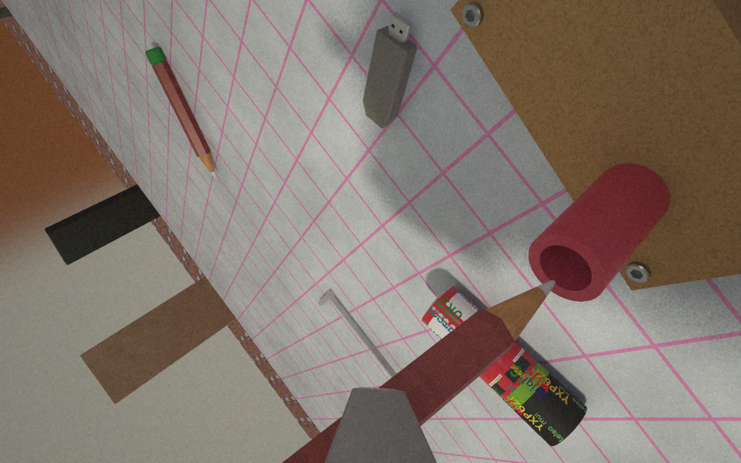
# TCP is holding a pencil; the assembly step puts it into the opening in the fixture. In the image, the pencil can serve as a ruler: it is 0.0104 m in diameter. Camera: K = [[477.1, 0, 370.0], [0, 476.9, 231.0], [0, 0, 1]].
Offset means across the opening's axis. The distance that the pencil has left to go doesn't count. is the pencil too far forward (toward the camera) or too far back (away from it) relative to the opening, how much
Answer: too far back, 4.0 mm

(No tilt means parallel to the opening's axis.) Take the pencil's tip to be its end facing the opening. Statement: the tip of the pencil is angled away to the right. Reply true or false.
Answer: true

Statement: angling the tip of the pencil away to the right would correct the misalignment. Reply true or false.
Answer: false

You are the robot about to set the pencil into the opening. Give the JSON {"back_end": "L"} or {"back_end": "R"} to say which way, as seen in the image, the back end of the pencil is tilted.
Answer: {"back_end": "L"}

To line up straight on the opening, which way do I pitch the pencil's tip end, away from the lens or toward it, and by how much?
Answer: Away from the lens, 5°

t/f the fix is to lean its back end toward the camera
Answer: true

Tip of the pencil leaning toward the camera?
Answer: Yes
